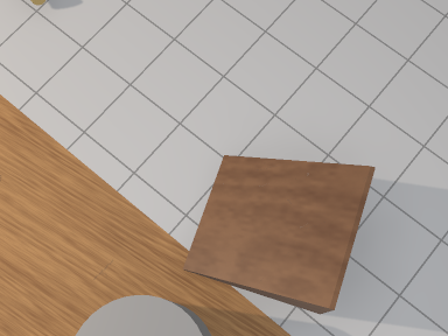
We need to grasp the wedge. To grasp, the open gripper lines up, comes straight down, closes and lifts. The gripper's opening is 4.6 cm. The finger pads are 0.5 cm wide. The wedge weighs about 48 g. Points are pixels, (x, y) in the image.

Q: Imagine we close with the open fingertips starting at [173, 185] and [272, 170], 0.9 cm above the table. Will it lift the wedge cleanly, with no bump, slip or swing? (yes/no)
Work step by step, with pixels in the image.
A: Way in: a finger hits the wedge at [282, 164].
Answer: no
